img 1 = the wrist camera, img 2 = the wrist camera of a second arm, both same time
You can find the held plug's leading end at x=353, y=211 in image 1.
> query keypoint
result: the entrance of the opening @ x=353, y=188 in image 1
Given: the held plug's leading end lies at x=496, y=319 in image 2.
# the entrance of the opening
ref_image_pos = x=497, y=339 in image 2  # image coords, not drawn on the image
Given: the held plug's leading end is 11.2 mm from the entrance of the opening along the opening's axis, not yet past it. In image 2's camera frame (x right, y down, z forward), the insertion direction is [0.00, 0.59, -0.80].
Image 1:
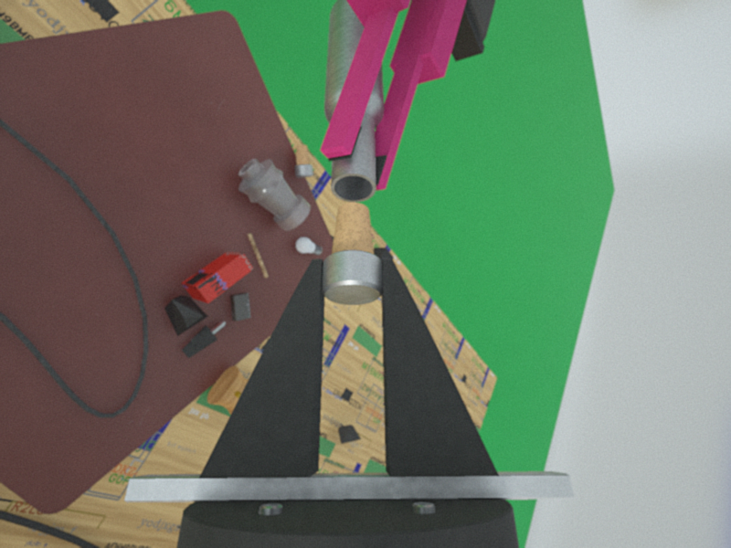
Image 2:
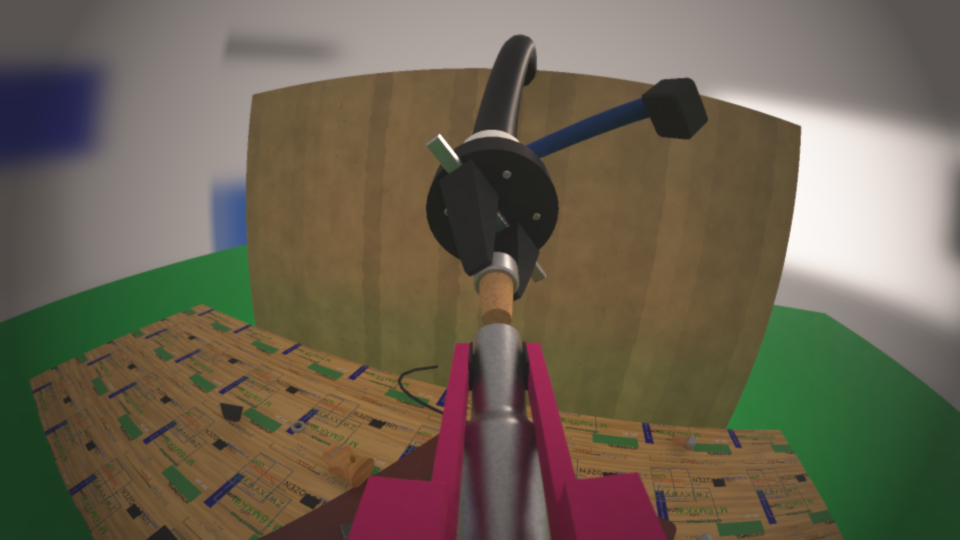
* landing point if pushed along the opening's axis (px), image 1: x=353, y=188
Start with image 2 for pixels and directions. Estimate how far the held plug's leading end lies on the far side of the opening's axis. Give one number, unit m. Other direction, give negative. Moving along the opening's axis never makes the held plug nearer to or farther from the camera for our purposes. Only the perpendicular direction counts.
0.0000
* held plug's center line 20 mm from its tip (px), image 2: x=496, y=288
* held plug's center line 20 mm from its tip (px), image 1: x=352, y=257
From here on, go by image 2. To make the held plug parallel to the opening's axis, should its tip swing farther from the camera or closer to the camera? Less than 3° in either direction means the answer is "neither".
neither
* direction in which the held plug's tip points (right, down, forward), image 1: [-0.01, -0.90, 0.43]
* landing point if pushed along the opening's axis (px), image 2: x=497, y=339
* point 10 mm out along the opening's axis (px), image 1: x=353, y=209
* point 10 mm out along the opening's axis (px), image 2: x=496, y=321
